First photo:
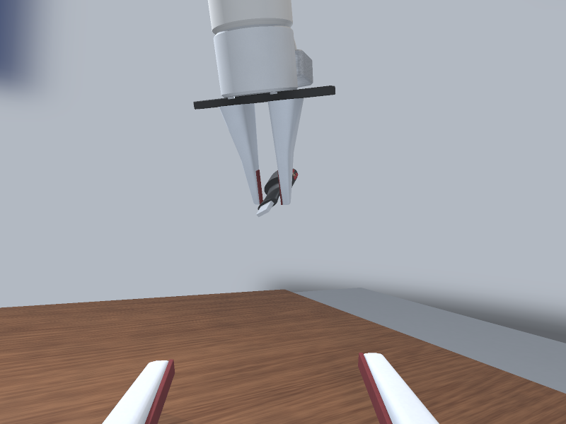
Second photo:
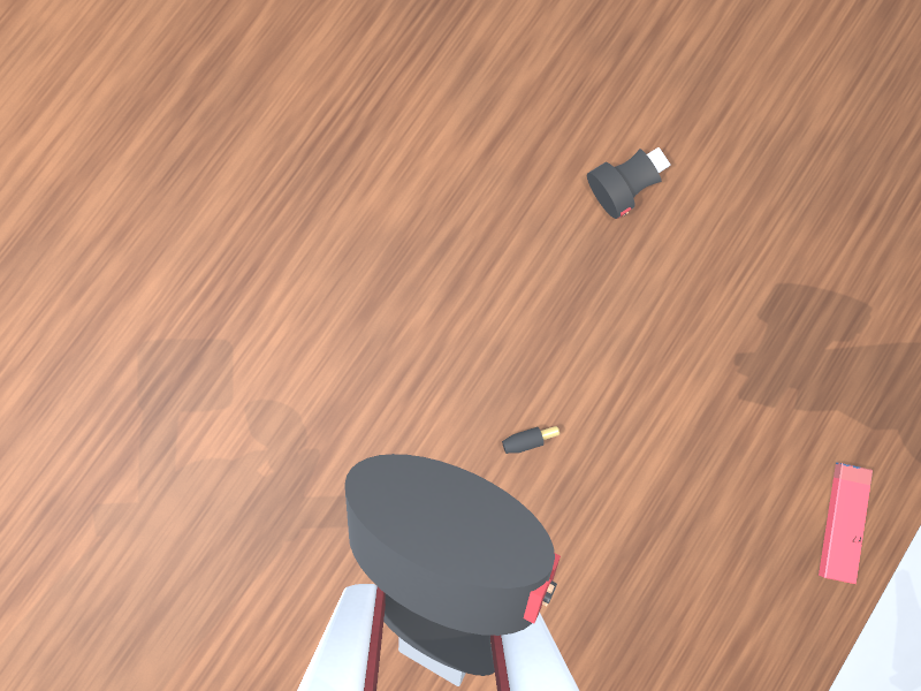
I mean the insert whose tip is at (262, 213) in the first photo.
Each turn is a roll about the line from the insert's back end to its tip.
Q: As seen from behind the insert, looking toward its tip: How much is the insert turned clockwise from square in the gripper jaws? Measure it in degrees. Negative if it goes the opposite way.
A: 30.5
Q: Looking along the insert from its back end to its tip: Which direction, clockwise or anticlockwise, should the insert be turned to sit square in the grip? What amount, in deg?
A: Anticlockwise, 30.5°
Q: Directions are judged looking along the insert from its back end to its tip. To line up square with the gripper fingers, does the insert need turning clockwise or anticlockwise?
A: Anticlockwise
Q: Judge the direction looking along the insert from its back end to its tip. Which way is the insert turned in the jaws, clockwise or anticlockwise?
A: Clockwise
